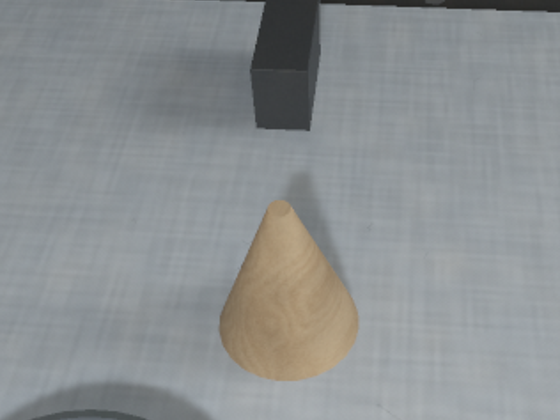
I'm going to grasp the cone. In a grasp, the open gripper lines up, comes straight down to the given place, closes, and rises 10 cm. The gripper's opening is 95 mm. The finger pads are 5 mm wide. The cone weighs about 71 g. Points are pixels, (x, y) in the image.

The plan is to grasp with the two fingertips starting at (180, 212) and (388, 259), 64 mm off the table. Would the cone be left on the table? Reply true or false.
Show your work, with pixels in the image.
Way in: clear.
The fingers overlap it by 16 mm from their tips.
Width at the pads: 21 mm
Once gripped, the pads press on it about 20° from head-on.
Weight: about 71 g
Center of mass: (286, 293), 0 mm horizontally from the middle of where it's gripped
The pads can hold that.
Answer: false
